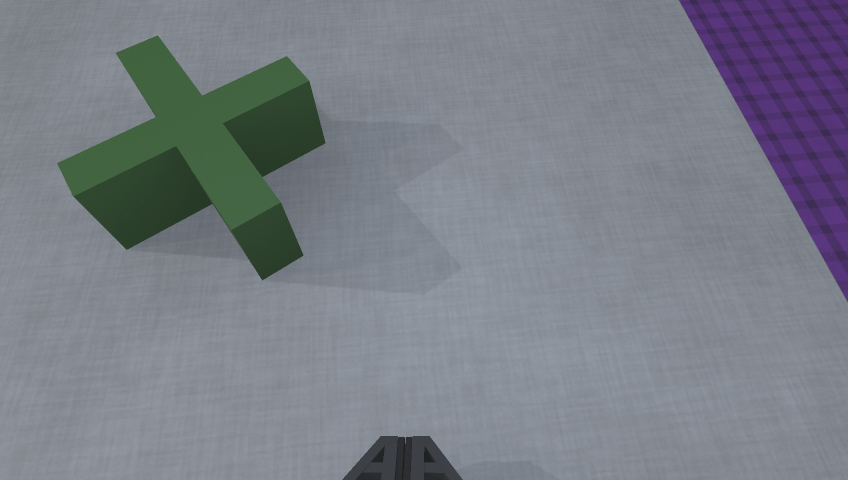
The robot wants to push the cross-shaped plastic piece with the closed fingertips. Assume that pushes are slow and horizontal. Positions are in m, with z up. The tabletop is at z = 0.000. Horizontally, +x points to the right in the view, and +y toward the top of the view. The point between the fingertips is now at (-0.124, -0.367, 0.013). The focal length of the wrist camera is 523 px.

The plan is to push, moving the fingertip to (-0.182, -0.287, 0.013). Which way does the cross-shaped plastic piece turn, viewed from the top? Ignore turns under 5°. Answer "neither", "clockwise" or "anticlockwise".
neither

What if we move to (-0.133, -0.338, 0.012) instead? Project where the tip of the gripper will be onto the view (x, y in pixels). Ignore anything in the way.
(375, 332)

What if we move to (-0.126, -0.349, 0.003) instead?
(399, 382)
